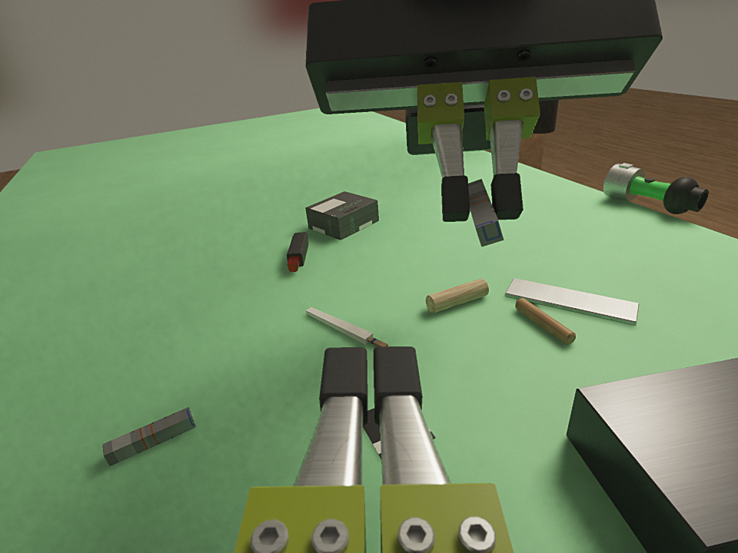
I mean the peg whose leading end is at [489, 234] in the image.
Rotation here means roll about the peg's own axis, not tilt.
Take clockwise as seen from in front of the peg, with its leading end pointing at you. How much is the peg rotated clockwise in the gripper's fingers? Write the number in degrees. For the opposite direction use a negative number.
-18
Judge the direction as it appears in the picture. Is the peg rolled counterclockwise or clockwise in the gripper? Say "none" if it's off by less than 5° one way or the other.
counterclockwise
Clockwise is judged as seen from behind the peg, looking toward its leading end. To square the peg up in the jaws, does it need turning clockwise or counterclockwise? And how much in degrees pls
18° counterclockwise
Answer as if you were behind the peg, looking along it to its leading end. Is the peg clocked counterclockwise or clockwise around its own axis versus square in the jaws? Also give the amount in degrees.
18° clockwise
